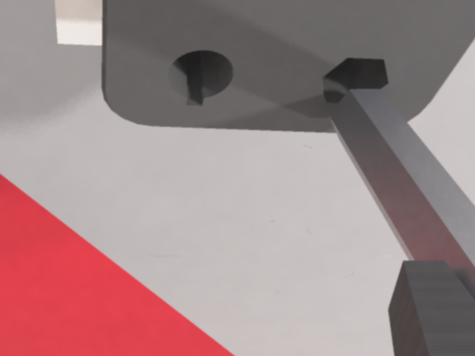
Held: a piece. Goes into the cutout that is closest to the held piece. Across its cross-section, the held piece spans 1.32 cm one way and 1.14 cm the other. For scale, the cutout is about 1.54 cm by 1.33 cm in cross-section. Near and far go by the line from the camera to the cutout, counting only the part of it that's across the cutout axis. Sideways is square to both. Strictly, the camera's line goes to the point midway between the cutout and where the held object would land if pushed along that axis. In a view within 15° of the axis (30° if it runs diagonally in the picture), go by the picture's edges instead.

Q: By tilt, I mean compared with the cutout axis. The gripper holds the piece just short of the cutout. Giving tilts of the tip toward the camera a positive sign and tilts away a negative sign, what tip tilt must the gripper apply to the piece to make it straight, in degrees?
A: +26°
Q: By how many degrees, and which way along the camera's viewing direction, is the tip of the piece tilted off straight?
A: 26° away from the camera
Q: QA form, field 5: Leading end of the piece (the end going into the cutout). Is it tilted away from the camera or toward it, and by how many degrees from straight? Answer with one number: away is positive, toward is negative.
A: 26°
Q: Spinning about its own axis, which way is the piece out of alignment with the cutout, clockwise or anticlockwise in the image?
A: It's out anticlockwise.
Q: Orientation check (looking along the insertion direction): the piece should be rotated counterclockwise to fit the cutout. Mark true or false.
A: False
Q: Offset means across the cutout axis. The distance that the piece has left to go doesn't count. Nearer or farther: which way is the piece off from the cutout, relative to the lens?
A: Farther
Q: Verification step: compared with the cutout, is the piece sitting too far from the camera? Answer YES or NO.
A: YES
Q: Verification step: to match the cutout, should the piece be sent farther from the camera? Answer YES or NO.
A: NO
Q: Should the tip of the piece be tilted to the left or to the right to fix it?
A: The tip should be tilted to the right.
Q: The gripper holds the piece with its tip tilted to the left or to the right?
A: The tip is tilted to the left.
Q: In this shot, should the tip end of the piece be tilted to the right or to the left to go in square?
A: It should be tilted to the right.
